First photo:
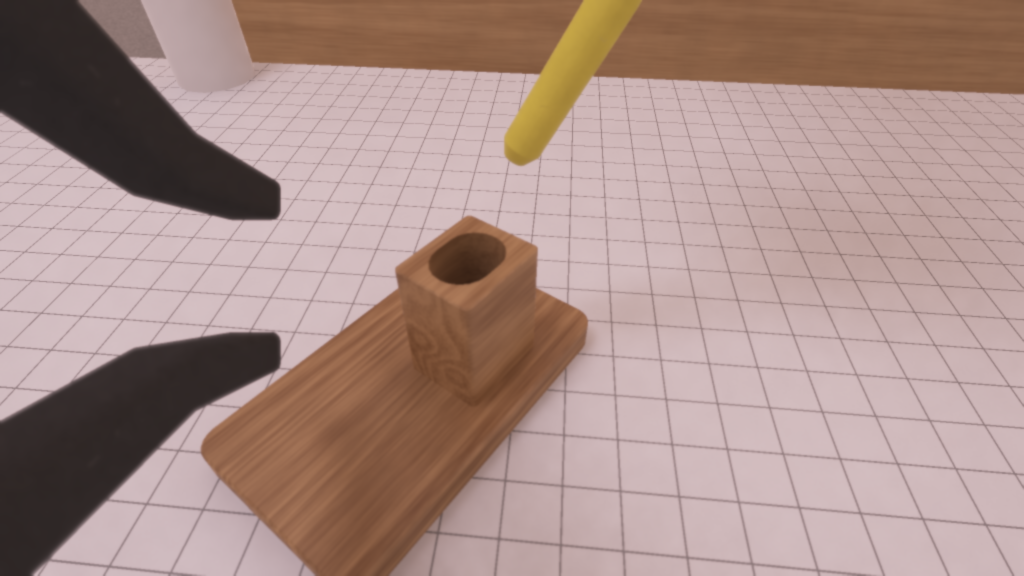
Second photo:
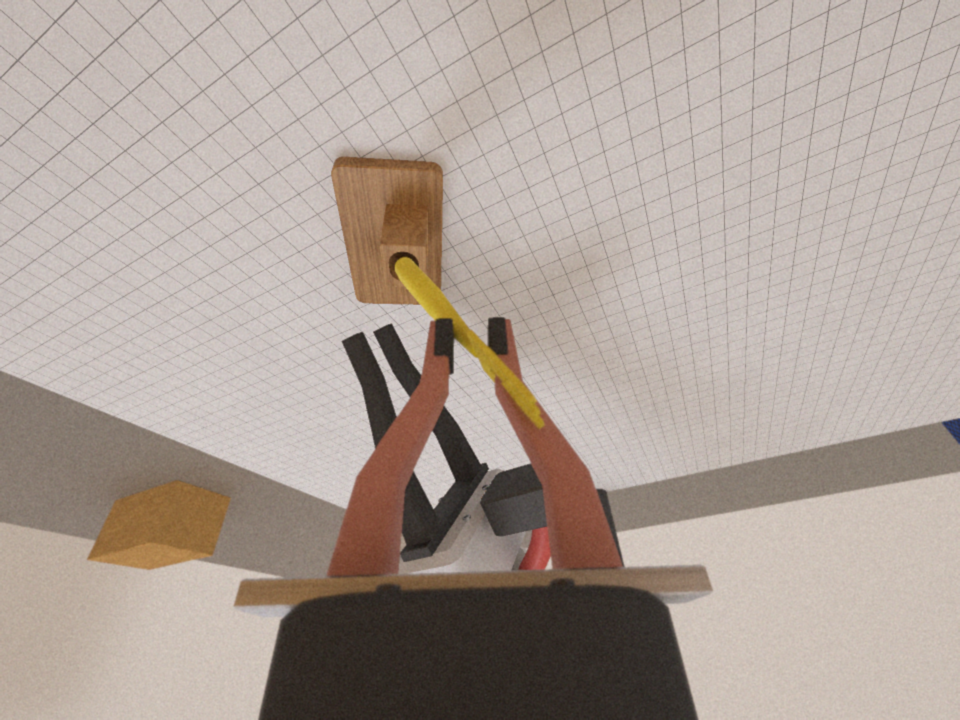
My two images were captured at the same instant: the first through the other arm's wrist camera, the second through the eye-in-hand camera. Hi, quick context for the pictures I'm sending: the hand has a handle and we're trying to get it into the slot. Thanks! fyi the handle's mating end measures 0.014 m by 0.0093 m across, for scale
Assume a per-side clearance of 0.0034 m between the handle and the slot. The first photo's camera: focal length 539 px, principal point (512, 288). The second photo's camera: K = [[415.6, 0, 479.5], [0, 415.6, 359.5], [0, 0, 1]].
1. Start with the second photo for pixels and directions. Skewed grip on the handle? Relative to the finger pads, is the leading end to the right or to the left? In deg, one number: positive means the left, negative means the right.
25

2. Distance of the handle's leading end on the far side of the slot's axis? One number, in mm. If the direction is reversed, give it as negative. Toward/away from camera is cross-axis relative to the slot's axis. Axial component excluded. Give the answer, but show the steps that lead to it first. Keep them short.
The second photo: leading end at (403, 268), slot at (404, 267)
The first photo: leading end at (516, 156), slot at (467, 257)
Let g be the gap along the axis, d the offset away from the second photo's camera, and s the offset to the right in the second photo
s ≈ -0.1 mm
In the second photo it looks 0.5 mm out along the axis: 0.64 g + 0.77 d = 0.5
In the first photo it looks 23.0 mm out along the axis: 0.76 g - 0.41 d - 0.49 s = 23.0
Solving: g = 21.1 mm, d = -16.9 mm
Answer: -16.9

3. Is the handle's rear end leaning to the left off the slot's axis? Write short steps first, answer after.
Leading end at (403, 268)
50 mm back along its center line: (444, 313)
If it were straight, that would be at (396, 348)
The difference has a component of 43.2 px to the right
At about 2.53 px/mm, that's 43.2 / 2.53 = 17.1 mm
Its rear end leans asin(17.1 / 50) = 20° that way, so its leading end points to the left
Answer: No

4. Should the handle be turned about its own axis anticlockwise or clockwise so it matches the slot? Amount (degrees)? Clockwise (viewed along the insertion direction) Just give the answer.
Clockwise, 20°

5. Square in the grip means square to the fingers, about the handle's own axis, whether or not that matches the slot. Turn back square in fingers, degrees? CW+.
+19°

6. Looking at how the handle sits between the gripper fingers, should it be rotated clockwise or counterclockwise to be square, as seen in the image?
Clockwise

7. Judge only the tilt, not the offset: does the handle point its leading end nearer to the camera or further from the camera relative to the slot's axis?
Further

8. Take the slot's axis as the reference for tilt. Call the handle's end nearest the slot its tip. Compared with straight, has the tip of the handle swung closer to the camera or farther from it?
farther
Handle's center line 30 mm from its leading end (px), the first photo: (589, 39)
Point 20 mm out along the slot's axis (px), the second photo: (401, 292)
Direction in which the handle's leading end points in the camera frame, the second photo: [-0.45, -0.52, 0.73]
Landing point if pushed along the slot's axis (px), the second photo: (406, 241)
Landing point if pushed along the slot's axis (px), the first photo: (515, 227)
